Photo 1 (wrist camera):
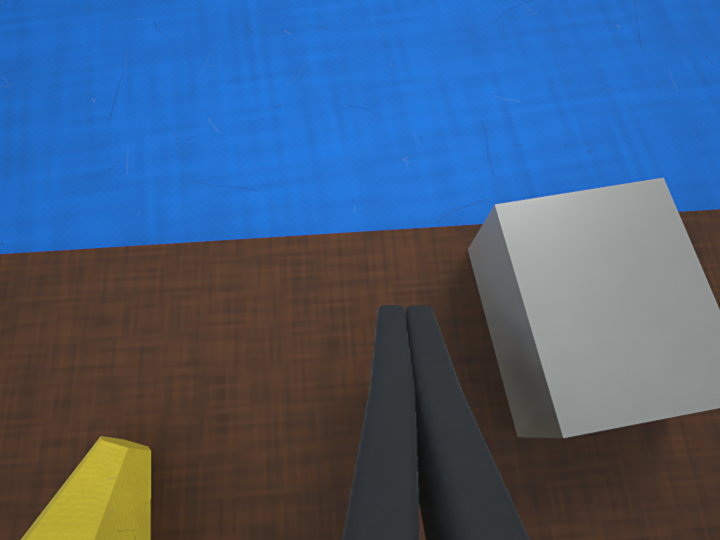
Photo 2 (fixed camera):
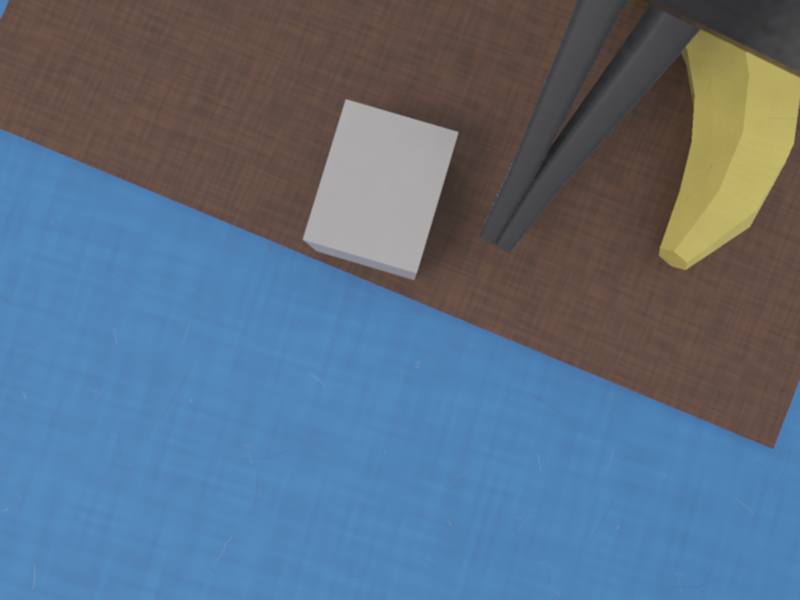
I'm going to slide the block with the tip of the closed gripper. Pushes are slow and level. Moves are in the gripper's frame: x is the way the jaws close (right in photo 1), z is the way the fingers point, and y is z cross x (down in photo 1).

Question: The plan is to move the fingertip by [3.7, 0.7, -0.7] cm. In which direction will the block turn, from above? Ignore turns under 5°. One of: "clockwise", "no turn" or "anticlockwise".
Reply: anticlockwise

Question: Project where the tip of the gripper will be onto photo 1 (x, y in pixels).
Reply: [572, 390]

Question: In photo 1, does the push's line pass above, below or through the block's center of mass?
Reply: Below it

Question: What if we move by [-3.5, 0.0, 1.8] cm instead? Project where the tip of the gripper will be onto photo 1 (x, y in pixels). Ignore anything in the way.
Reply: [262, 295]
